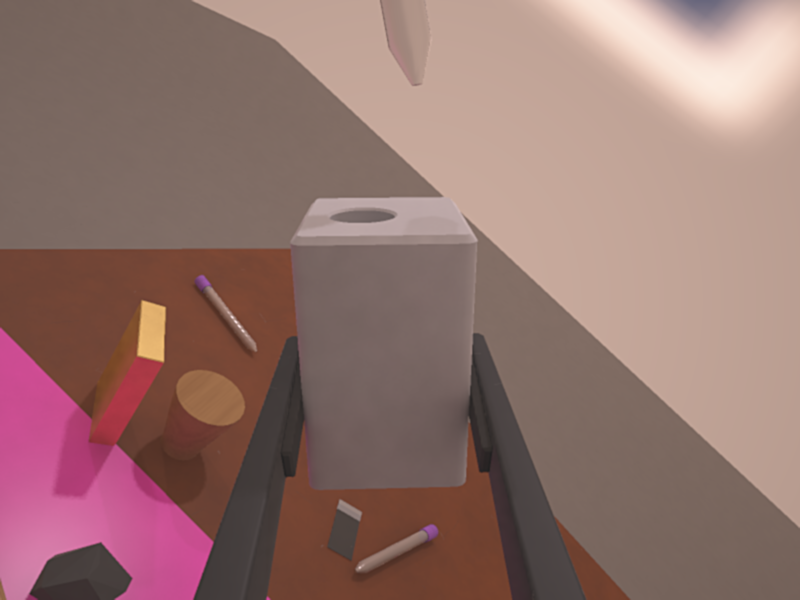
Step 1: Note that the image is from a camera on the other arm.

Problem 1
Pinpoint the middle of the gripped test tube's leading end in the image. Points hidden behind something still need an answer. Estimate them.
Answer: [417, 84]

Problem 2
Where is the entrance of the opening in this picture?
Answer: [362, 214]

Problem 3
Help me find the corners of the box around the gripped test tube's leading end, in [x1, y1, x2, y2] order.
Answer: [411, 83, 422, 86]

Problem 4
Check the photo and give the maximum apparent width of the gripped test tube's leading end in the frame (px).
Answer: 11 px

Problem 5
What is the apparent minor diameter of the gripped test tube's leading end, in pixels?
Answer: 2 px

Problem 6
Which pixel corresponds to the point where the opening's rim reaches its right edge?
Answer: [395, 214]

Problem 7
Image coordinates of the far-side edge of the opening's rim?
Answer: [363, 207]

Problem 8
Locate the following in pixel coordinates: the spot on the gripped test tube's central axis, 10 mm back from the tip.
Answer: [408, 34]

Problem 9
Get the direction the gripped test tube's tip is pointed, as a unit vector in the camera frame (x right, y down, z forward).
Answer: [0.19, 0.96, 0.20]

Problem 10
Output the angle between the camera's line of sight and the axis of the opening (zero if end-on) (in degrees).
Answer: 77°

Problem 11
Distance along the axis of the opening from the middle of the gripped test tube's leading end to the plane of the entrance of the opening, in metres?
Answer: 0.0240 m

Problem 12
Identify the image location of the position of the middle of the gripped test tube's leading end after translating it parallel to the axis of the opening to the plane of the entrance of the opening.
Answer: [416, 198]

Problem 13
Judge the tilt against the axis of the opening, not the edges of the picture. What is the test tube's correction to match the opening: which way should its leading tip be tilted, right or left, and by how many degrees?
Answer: Left, 10 degrees

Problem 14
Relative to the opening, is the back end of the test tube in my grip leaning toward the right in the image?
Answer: No

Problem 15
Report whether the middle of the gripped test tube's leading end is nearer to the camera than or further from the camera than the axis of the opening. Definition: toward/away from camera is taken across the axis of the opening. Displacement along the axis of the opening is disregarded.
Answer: further

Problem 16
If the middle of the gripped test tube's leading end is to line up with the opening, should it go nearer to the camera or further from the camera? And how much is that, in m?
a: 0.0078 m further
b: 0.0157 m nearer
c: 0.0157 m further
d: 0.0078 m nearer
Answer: b

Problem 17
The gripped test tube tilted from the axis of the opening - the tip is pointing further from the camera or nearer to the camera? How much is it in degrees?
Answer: nearer, 10°

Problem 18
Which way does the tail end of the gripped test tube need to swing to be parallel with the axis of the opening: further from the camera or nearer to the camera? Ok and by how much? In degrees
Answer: nearer, 10°

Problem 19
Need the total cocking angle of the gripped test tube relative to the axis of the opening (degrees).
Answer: 14°
